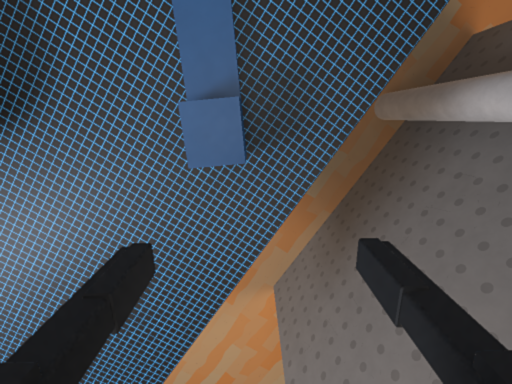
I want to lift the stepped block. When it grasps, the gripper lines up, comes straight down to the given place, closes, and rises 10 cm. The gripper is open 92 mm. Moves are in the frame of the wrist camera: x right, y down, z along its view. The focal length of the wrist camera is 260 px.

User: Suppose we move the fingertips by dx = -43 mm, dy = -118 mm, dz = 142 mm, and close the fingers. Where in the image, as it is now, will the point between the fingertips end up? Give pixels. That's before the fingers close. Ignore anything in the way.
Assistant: (212, 103)

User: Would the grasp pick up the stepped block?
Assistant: Yes.

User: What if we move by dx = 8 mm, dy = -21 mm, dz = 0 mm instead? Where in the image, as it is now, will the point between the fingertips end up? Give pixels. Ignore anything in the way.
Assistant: (273, 209)

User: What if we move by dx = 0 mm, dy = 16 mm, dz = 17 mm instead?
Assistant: (255, 278)
